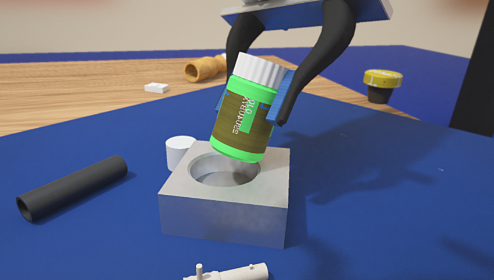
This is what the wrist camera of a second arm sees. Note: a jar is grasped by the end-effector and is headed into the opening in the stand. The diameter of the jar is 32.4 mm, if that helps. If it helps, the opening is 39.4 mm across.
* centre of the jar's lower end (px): [235, 152]
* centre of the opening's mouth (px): [224, 167]
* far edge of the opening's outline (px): [224, 152]
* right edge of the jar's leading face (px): [257, 159]
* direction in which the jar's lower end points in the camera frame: [-0.32, 0.92, 0.23]
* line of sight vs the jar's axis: 75 deg
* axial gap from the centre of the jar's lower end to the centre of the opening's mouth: 7 mm
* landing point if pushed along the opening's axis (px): [234, 162]
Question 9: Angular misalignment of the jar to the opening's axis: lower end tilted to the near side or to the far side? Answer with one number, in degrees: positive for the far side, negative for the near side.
-11
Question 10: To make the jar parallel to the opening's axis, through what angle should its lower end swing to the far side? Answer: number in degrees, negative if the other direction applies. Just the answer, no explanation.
11
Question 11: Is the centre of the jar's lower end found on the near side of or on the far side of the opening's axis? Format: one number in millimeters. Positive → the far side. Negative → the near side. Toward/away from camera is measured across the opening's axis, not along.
5
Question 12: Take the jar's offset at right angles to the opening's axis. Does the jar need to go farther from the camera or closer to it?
Closer to the camera, by 5 mm.
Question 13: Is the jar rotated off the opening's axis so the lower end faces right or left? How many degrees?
left, 17 deg
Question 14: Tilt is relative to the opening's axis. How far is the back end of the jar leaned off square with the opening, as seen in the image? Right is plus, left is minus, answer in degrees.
17°
